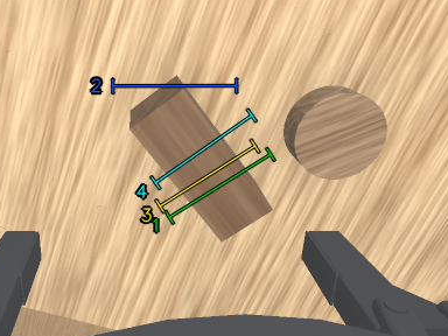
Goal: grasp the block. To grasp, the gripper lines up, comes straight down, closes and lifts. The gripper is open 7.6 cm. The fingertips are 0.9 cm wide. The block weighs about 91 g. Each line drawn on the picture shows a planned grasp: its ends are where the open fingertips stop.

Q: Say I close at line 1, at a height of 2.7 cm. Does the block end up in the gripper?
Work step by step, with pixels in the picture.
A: Open fingertips: [169, 217] and [270, 154]
Way in: clear.
The fingers overlap it by 1.5 cm from their tips.
Width at the pads: 3.7 cm
Once gripped, the pads press on it head-on.
Weight: about 91 g
Center of mass: [199, 158], 2.1 cm horizontally from the middle of where it's gripped
The pads can hold that.
Answer: Yes
